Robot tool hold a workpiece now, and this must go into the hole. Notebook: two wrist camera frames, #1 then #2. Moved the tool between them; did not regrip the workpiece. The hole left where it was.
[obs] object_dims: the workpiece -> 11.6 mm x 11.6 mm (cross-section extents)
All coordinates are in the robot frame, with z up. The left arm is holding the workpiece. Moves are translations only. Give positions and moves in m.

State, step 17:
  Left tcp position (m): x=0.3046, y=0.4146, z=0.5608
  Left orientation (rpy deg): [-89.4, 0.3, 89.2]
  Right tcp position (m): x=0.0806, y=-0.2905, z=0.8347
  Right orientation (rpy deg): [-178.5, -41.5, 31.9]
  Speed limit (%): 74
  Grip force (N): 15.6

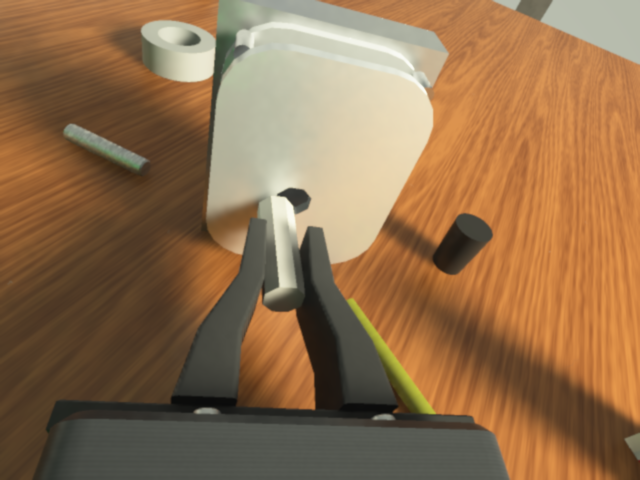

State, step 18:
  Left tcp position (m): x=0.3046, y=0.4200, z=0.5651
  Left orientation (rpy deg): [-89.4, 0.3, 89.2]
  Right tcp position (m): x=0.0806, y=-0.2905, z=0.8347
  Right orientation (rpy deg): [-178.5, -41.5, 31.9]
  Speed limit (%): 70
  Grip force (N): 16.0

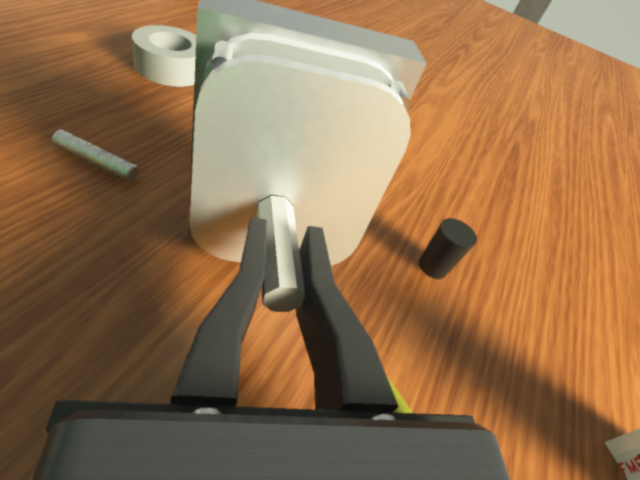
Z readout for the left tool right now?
0.5651 m
